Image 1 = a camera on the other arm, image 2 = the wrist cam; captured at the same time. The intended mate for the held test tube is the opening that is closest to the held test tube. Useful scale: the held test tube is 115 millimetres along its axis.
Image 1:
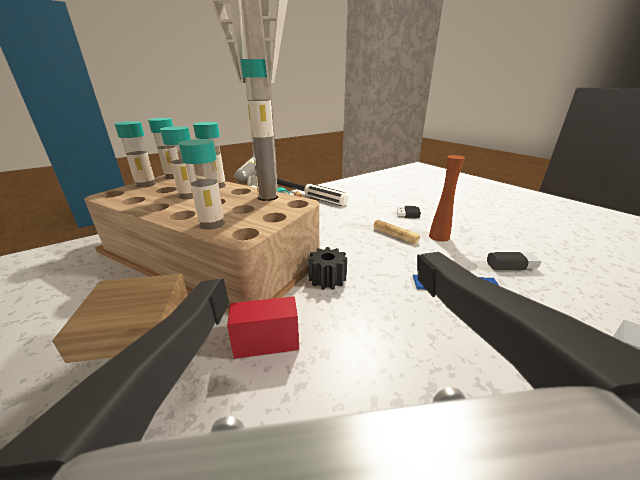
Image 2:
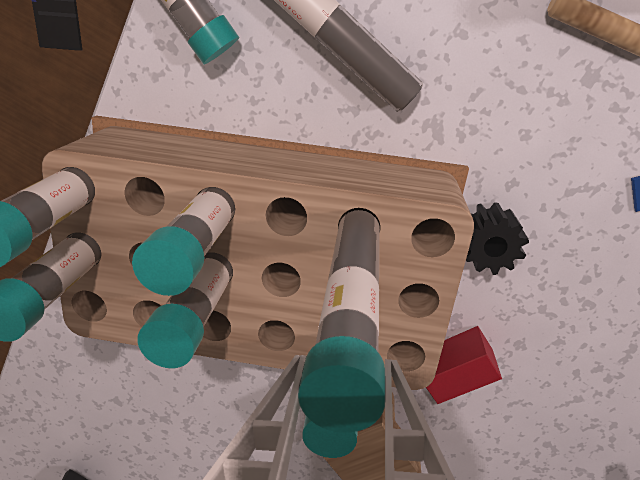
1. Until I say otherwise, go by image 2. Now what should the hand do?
It's lined up and straight, so guide it straight in.
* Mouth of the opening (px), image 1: (267, 197)
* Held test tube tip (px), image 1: (267, 196)
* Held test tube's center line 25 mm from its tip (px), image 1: (265, 171)
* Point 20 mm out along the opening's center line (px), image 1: (266, 177)
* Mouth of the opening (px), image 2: (359, 227)
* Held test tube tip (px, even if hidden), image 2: (359, 228)
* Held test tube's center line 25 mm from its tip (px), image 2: (356, 251)
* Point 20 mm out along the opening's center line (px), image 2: (357, 245)
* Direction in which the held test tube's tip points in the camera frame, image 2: [0.11, -0.42, 0.90]
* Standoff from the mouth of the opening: 1 mm
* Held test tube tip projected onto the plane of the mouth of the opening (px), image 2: (359, 227)
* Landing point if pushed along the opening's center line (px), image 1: (267, 197)
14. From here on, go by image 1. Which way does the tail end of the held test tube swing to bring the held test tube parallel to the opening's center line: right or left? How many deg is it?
0 degrees
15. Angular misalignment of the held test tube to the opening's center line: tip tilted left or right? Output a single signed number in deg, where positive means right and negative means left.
0
